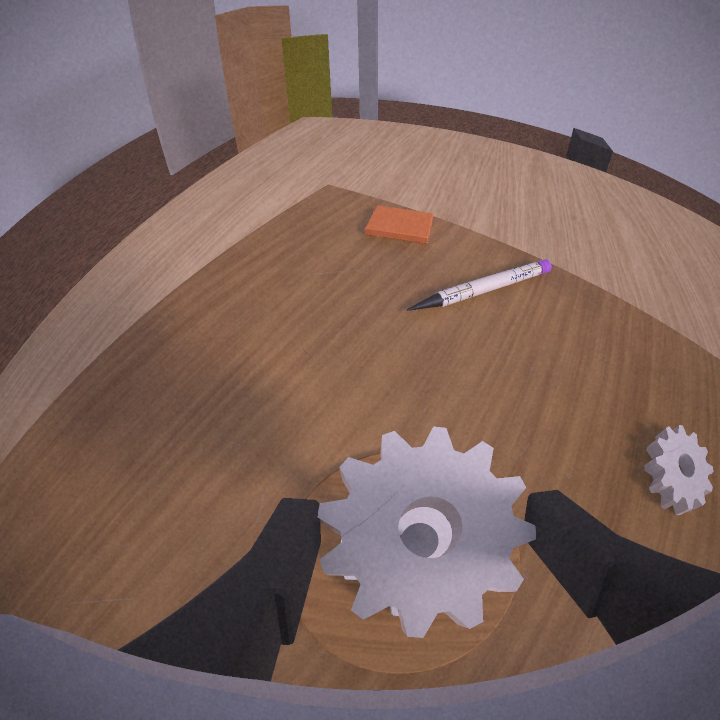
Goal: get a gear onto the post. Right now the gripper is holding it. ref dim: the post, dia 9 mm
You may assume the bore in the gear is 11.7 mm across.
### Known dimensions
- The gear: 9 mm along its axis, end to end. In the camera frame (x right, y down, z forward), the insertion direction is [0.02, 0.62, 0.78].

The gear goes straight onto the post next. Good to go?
Yes. It's lined up and straight, so slide it straight on.
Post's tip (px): (419, 540)
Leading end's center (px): (423, 533)
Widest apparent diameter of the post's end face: 38 px
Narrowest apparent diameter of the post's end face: 36 px
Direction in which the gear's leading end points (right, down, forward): [0.02, 0.62, 0.78]
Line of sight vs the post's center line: 11°
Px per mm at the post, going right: 4.2
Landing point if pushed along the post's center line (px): (416, 541)
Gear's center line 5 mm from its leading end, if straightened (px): (427, 530)
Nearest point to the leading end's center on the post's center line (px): (427, 533)
